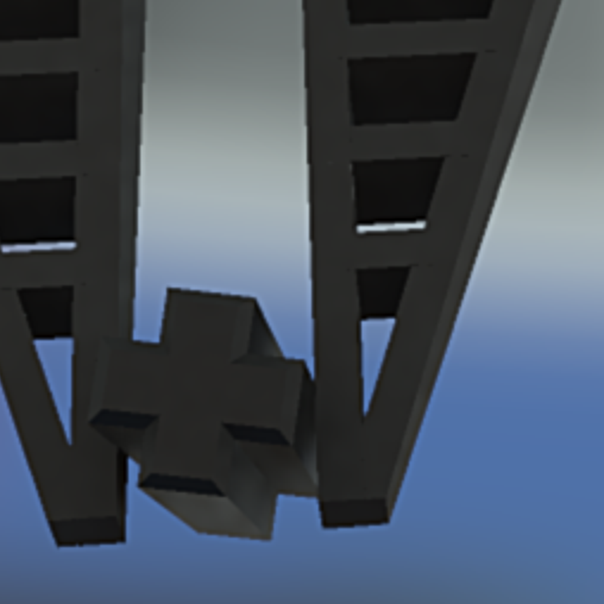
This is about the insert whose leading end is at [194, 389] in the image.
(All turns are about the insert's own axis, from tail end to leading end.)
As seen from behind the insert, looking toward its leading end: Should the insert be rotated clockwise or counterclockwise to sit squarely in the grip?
clockwise
